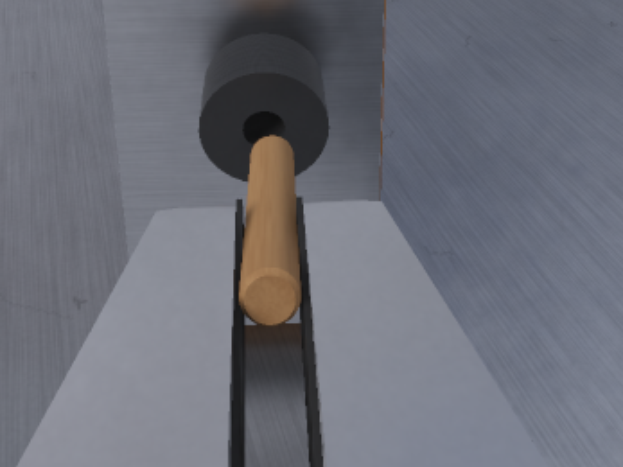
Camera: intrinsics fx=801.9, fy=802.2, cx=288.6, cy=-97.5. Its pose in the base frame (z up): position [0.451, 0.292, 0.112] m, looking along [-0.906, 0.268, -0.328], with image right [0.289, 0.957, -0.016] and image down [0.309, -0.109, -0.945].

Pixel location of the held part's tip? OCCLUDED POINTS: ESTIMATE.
(272, 155)
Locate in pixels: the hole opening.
(264, 129)
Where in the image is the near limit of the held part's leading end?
(271, 138)
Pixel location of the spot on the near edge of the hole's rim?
(263, 111)
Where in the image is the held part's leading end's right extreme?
(289, 154)
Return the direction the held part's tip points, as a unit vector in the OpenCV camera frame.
[-0.01, -0.08, 1.00]
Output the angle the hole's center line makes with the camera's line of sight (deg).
35°
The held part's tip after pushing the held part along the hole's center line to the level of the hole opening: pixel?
(271, 117)
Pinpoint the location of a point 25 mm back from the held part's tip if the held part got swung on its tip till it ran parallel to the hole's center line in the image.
(276, 329)
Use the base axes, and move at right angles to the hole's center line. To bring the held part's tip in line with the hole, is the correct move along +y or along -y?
-y
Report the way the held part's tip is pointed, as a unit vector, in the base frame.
[-0.93, 0.26, -0.25]
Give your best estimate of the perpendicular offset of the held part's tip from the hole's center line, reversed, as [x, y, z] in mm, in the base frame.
[-0.2, -0.9, -1.8]
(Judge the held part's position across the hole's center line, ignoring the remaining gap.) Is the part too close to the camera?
Yes.
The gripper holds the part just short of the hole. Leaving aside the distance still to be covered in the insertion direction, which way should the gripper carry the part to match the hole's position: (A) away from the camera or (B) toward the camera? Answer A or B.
A
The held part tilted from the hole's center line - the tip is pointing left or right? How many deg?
Right, 1°
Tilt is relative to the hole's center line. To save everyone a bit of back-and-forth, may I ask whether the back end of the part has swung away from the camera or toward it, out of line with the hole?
Toward
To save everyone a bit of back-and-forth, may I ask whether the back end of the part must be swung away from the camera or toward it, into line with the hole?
Away
